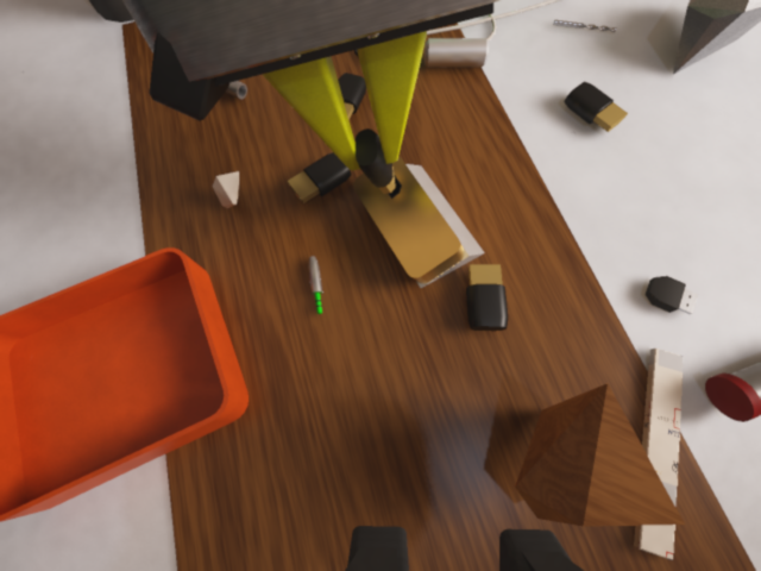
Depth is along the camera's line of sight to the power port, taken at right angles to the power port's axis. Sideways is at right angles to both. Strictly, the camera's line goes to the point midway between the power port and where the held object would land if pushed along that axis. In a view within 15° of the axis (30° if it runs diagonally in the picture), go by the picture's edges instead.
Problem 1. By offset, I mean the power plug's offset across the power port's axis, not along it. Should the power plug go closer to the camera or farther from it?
Closer
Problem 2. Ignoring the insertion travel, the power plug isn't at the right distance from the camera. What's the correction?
Bring it closer to the camera.
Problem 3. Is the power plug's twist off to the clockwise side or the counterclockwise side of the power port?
clockwise
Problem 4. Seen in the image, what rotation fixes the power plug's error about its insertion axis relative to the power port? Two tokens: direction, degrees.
anticlockwise 27
